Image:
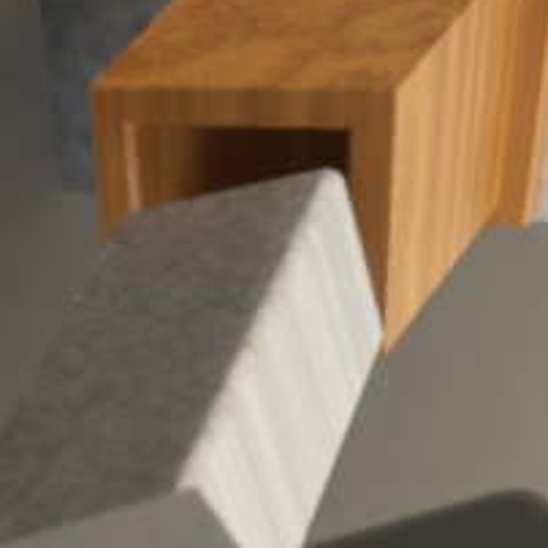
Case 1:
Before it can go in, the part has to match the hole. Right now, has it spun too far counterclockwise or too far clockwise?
counterclockwise

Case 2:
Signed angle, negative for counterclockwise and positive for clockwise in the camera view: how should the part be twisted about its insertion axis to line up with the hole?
12°

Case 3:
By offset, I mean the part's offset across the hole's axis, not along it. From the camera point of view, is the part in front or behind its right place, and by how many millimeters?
In front, 2.4 mm

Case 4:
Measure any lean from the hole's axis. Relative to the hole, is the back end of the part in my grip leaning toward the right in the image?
Yes

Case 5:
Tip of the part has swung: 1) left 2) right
1

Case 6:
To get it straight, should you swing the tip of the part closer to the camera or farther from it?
closer

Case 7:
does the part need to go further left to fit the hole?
yes

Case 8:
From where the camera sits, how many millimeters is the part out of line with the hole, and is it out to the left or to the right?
3.6 mm, to the right
